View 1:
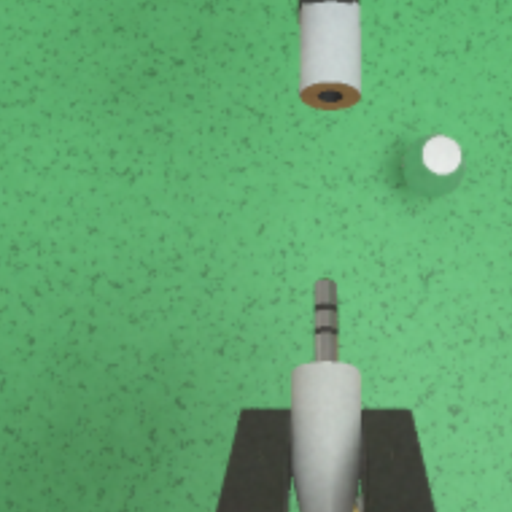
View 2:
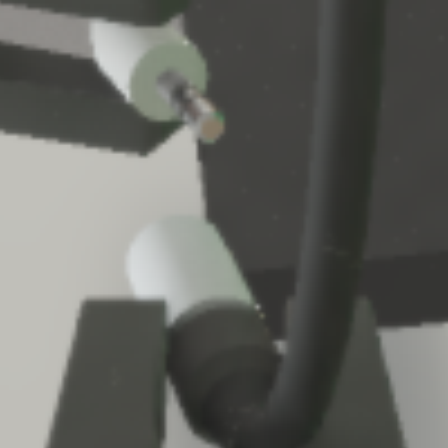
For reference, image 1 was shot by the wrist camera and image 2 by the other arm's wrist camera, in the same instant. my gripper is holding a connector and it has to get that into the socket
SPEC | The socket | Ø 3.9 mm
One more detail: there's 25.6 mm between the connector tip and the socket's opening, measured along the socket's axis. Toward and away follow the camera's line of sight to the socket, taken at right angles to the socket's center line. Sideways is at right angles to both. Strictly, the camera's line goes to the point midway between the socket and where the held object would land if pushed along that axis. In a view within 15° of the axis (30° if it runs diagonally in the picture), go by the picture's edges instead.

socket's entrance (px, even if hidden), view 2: (176, 259)
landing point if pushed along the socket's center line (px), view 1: (326, 124)
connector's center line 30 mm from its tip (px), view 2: (125, 35)
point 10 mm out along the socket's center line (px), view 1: (330, 157)
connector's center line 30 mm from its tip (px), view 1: (326, 490)
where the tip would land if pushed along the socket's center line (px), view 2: (277, 240)
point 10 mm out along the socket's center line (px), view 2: (153, 209)
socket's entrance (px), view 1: (330, 96)
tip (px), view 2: (211, 128)
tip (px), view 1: (325, 281)

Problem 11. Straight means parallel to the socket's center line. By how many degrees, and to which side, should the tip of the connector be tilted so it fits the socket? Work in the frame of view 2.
7° to the left

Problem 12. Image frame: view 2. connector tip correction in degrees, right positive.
-7
